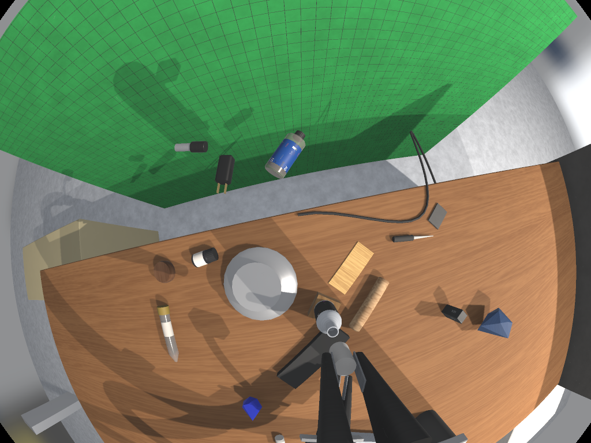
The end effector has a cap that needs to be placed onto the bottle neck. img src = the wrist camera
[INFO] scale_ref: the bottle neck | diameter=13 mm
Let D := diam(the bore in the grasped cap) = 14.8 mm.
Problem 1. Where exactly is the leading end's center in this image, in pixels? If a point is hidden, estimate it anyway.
[338, 350]
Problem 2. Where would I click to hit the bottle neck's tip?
[332, 332]
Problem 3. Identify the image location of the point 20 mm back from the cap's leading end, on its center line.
[342, 360]
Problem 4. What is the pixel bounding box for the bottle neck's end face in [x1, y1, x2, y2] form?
[326, 326, 338, 337]
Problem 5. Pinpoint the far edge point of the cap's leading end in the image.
[341, 357]
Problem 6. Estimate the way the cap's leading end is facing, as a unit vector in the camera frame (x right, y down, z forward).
[0.03, 0.12, 0.99]
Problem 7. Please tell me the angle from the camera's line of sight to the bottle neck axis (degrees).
23
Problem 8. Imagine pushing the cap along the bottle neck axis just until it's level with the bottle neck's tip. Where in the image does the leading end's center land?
[332, 333]
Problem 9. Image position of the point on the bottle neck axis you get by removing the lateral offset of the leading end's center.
[339, 348]
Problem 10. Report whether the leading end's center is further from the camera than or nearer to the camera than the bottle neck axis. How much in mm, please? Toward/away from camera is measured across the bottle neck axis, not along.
1.5 mm further
